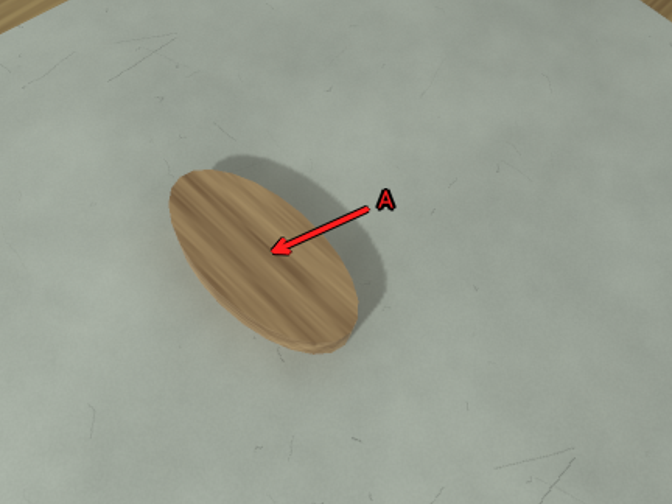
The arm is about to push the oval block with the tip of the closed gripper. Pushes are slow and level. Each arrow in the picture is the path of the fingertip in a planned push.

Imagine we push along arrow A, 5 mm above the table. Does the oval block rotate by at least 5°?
No
